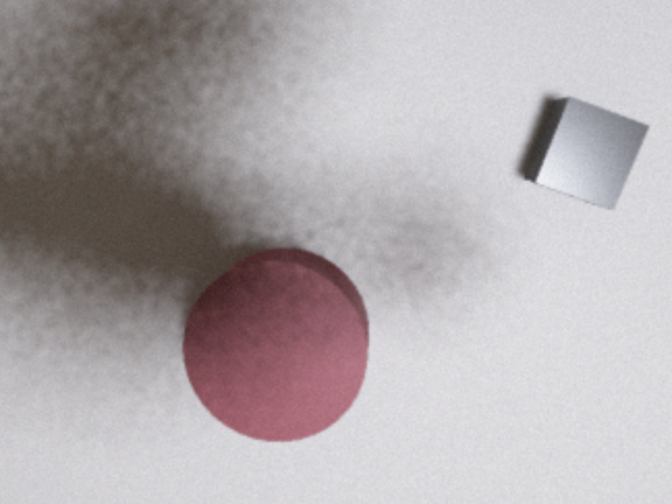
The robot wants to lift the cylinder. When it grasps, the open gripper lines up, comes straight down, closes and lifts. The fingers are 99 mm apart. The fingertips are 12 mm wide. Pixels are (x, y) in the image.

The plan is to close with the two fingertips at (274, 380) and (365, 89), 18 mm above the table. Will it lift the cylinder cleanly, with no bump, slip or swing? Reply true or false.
false
